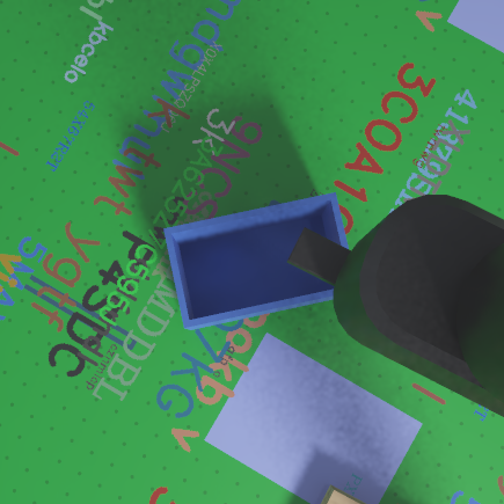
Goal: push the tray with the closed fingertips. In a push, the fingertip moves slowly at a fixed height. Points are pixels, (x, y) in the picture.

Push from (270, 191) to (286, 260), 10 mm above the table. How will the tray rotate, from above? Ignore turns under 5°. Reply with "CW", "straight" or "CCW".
CW
